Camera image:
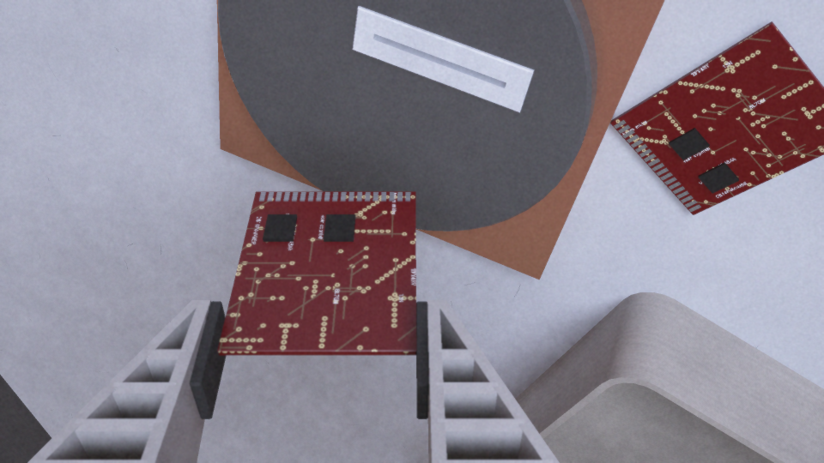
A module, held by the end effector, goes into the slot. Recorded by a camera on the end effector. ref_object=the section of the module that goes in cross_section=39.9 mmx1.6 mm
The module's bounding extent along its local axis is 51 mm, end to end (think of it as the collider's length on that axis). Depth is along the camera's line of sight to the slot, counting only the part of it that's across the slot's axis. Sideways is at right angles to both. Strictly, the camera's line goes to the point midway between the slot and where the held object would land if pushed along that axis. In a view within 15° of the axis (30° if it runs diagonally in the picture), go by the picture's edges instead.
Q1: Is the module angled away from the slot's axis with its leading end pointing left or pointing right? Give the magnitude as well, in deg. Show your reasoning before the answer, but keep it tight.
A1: Leading end at x=335, y=193
50 mm back along its center line: x=317, y=351
If it were straight, that would be at x=229, y=338
The difference has a component of 78.0 px right
At about 4.92 px/mm, that's 78.0 / 4.92 = 15.9 mm
Its rear end leans asin(15.9 / 50) = 19° that way, so its leading end points left
Answer: left, 19°

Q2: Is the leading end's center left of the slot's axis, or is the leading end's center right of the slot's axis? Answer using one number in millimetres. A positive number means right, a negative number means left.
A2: -1.1

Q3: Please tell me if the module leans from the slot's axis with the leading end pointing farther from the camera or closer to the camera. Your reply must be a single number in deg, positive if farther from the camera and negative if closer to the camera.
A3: 12

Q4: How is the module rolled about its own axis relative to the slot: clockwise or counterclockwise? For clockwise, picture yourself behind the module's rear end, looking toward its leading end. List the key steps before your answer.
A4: Across its leading end, its midline runs from x=256, y=193 to x=415, y=193
Matched to the slot, that would run from x=256, y=182 to x=413, y=204
So it's rolled about 10° counterclockwise
Answer: counterclockwise

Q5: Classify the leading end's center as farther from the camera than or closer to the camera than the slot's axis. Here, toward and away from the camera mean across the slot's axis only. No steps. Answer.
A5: farther

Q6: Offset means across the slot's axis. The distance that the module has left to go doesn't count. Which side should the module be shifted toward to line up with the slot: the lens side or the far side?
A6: the lens side
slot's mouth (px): x=438, y=60
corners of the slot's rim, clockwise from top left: x=374, y=33, x=506, y=82, x=504, y=88, x=373, y=39
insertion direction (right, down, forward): [0.37, -0.63, 0.68]
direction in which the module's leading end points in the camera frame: [0.00, -0.67, 0.74]
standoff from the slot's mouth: 49.5 mm
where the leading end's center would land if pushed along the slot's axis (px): x=409, y=93
